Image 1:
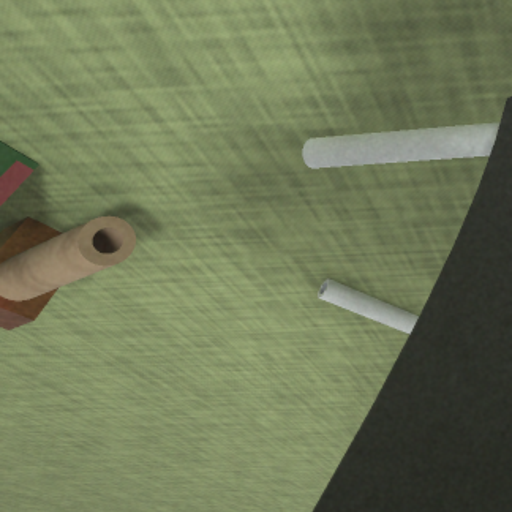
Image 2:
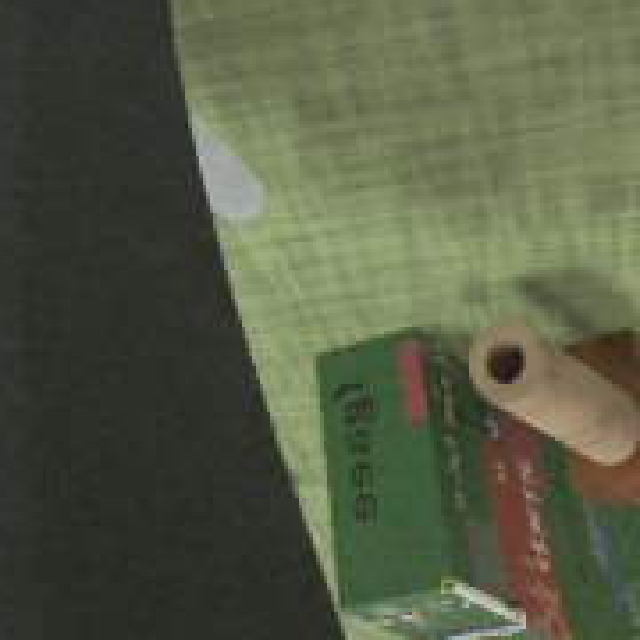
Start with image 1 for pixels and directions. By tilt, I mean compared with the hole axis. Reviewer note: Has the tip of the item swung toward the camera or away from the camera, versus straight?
The tip has swung 3.7° toward the camera.
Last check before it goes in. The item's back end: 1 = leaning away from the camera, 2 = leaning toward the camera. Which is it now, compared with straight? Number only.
1
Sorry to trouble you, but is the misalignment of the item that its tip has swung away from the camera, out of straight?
No
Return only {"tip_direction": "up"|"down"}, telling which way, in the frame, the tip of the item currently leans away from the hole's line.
{"tip_direction": "up"}
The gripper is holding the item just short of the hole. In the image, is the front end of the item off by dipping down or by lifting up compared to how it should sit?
up
